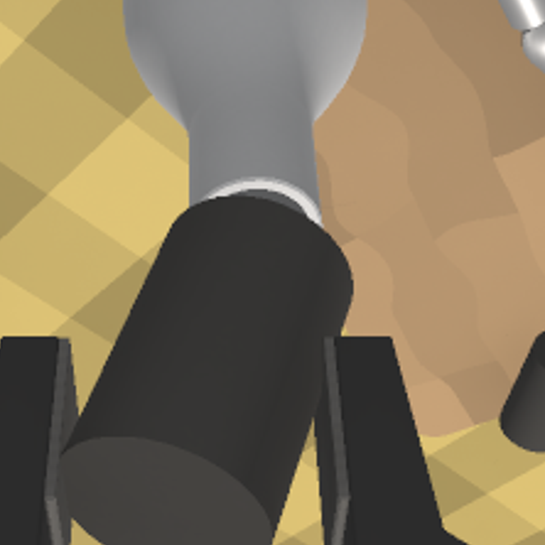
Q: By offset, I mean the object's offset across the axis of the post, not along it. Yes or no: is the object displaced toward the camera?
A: Yes
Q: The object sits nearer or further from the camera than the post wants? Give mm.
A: Nearer, 8 mm.
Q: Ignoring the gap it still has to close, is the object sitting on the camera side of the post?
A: Yes
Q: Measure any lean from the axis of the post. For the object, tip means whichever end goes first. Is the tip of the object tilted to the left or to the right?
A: The tip is tilted to the right.
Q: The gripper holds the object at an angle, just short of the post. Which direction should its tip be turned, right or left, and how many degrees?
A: Left, 18 degrees
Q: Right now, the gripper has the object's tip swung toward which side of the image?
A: Right
